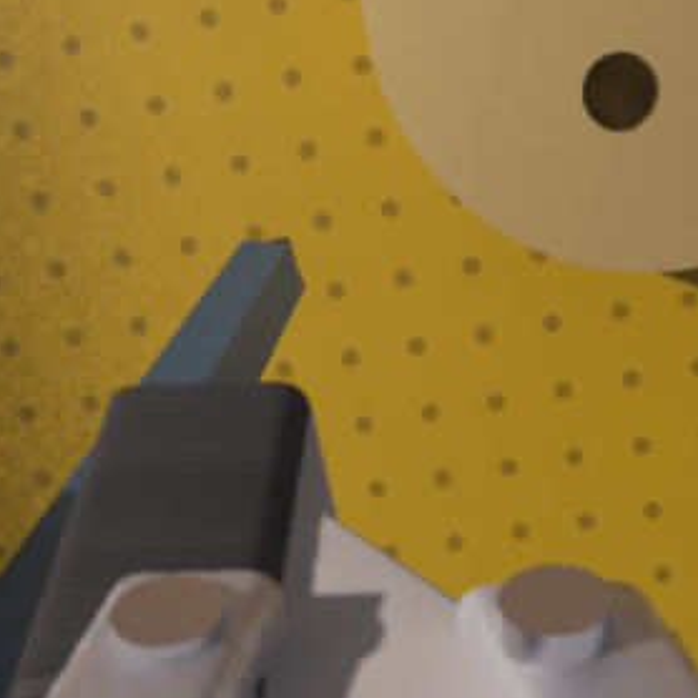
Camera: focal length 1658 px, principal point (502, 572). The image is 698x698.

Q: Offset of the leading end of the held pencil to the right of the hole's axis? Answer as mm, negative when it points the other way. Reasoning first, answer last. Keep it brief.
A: Bottom at (286, 240), hole at (620, 92)
Gap along the axis ≈ 35.0 mm
Pushed straight in, it lands at (339, 218)
Its miss has a component of 281.6 px to the left
Scale that way ≈ 7.98 px/mm
Offset = 281.6 / 7.98 = 35.3 mm
Answer: -35.3
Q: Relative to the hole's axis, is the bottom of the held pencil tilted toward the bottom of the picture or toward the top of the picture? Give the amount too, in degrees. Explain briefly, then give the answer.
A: Bottom at (286, 240)
50 mm back along its center line: (208, 369)
If it were straight, that would be at (162, 292)
The difference has a component of 77.5 px toward the bottom of the picture
At about 12.82 px/mm, that's 77.5 / 12.82 = 6.0 mm
Its top leans asin(6.0 / 50) = 7° that way, so its bottom points toward the top of the picture
Answer: 7° up
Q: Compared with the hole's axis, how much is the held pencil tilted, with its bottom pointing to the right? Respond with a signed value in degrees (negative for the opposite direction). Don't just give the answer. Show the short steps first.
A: Bottom at (286, 240)
50 mm back along its center line: (208, 369)
If it were straight, that would be at (162, 292)
The difference has a component of 40.5 px to the right
At about 12.59 px/mm, that's 40.5 / 12.59 = 3.2 mm
Its top leans asin(3.2 / 50) = 4° that way, so its bottom points to the left
Answer: -4
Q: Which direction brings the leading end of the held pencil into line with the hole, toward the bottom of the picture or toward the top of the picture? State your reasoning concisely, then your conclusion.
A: Bottom at (286, 240), hole at (620, 92)
Gap along the axis ≈ 35.0 mm
Pushed straight in, it lands at (339, 218)
Its miss has a component of 126.7 px toward the bottom of the picture
Scale that way ≈ 8.25 px/mm
Offset = 126.7 / 8.25 = 15.4 mm
Answer: Up
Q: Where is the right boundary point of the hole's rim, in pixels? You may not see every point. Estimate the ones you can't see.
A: (659, 92)
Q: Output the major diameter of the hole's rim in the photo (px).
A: 81
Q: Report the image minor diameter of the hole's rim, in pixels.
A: 77
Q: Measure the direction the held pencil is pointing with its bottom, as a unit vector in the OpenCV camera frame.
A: [0.00, -0.39, 0.92]
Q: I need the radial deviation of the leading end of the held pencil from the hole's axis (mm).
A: 38.5
